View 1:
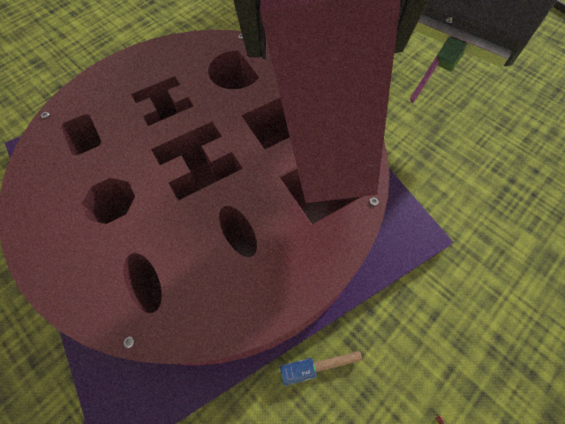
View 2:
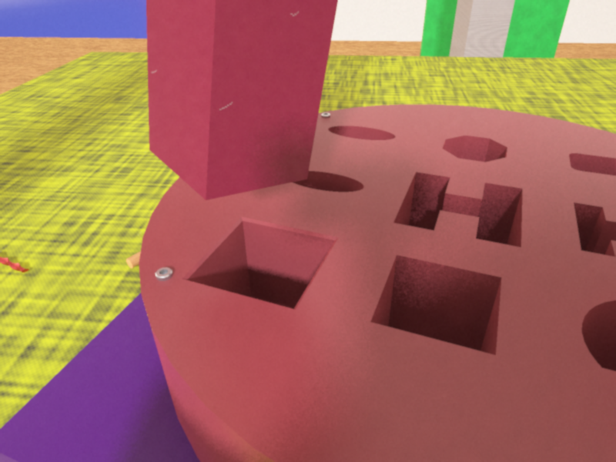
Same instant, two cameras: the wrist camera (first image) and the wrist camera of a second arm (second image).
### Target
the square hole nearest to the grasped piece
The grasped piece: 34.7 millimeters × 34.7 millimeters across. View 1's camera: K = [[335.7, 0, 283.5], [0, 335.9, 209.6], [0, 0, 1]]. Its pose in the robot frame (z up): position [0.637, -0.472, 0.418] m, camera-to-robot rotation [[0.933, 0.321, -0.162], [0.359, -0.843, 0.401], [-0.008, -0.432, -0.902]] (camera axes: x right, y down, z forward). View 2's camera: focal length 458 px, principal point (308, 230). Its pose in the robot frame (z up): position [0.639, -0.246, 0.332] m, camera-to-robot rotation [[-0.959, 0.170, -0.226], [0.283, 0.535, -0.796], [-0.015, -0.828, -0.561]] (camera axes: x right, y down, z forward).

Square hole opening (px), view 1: (321, 185)
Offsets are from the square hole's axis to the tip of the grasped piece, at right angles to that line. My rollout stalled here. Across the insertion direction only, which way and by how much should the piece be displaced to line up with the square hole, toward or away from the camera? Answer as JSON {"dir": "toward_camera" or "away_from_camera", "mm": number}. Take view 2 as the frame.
{"dir": "toward_camera", "mm": 6}
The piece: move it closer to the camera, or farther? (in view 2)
Closer
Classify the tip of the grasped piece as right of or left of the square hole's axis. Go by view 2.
Left
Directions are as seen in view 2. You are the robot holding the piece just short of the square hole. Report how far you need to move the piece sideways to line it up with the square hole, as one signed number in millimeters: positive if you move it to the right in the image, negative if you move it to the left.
+8 mm
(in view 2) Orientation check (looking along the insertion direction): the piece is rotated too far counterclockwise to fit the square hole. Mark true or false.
False
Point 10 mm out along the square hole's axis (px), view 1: (323, 176)
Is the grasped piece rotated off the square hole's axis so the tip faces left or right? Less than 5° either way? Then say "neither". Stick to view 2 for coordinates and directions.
Left
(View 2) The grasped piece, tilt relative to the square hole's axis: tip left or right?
Left
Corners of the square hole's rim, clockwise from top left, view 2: (242, 218), (335, 238), (293, 306), (186, 277)
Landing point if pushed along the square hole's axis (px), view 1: (329, 199)
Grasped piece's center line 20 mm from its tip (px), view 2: (233, 99)
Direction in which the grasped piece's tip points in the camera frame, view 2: [-0.16, 0.84, 0.51]
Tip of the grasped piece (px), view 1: (336, 170)
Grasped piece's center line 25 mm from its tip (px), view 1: (334, 137)
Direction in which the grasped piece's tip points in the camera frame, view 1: [0.17, 0.48, 0.86]
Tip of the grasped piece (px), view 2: (228, 164)
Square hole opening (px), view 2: (264, 256)
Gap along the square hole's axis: 32 mm
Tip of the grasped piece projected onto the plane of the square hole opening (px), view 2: (238, 248)
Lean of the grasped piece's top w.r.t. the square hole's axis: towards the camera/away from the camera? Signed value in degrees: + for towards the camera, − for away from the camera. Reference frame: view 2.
-1
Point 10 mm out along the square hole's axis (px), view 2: (262, 232)
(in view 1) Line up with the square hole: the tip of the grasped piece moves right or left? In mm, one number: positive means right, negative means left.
-7
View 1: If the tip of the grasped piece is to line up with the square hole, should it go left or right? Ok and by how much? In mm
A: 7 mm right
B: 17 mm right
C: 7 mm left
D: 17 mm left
C
